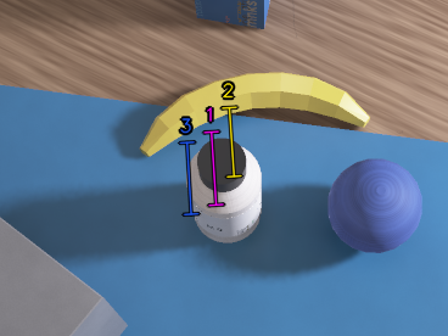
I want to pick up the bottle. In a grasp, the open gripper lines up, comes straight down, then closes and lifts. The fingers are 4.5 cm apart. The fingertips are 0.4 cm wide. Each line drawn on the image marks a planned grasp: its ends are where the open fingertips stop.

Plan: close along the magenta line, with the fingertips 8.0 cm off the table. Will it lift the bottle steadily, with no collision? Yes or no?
Yes
